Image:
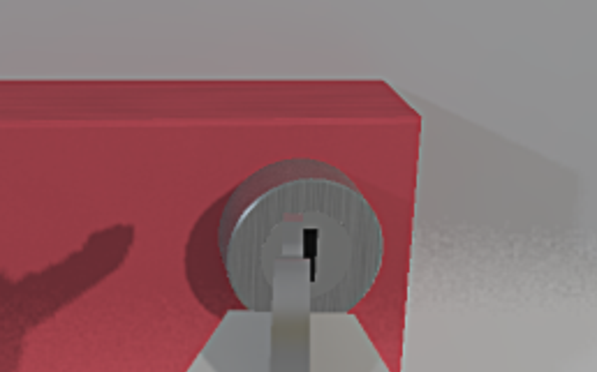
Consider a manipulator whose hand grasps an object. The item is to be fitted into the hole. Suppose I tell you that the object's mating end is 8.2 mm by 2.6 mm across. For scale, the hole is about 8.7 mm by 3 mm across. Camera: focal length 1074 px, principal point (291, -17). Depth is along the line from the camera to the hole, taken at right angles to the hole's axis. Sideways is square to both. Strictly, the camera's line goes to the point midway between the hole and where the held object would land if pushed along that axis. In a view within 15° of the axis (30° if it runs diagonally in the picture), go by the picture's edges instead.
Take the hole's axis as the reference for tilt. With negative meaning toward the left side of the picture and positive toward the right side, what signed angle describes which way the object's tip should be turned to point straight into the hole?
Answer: -15°
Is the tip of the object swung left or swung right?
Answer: It's swung right.
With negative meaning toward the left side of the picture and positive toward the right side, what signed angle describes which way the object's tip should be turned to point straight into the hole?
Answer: -15°
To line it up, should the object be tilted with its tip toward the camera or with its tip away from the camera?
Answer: Tilt it 2° with its tip away from the camera.
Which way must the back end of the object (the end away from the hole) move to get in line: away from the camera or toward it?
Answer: Toward it
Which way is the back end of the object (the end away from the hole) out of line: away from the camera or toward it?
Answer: Away from the camera
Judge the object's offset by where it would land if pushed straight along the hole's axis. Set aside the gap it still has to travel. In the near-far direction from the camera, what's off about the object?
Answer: It's too near the camera.
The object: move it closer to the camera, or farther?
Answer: Farther
